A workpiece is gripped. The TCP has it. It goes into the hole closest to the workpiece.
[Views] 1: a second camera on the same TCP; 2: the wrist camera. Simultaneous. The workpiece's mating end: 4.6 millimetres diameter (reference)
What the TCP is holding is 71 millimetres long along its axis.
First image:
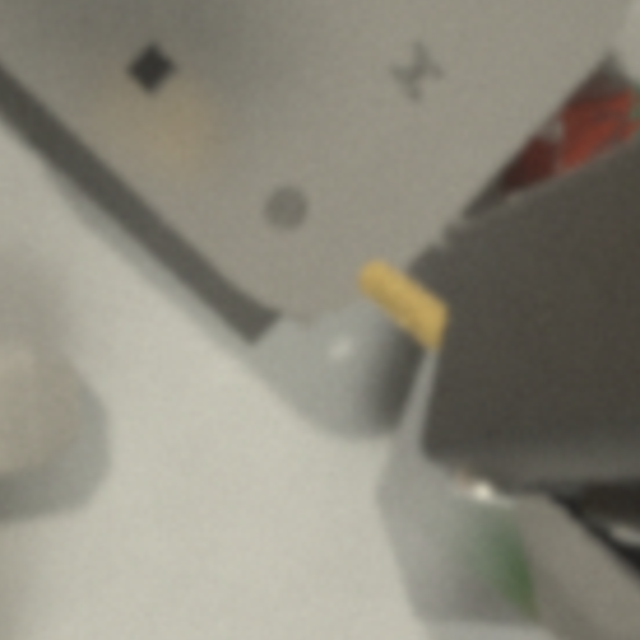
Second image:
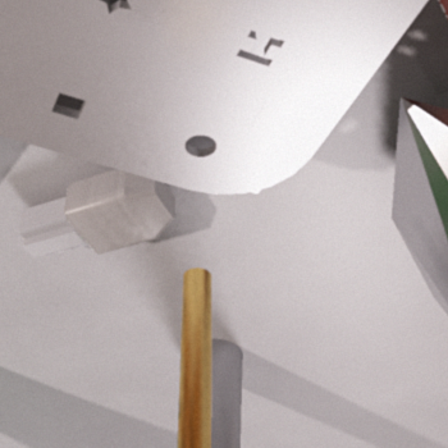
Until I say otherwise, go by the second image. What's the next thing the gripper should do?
It's lined up and straight, so push it straight in.
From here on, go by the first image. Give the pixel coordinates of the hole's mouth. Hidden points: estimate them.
(286, 208)
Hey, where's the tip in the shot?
(375, 279)
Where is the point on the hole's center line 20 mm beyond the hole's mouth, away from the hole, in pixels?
(349, 255)
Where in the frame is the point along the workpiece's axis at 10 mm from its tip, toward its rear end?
(414, 309)
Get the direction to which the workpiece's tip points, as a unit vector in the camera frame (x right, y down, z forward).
[-0.49, -0.43, 0.76]
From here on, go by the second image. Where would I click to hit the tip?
(197, 276)
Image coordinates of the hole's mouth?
(200, 146)
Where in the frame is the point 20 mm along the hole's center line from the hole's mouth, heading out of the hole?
(199, 233)
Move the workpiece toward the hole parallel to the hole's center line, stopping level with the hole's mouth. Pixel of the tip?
(199, 147)
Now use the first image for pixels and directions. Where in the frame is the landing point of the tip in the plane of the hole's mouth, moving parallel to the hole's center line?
(284, 210)
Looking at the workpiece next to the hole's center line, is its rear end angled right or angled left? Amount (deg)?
0°
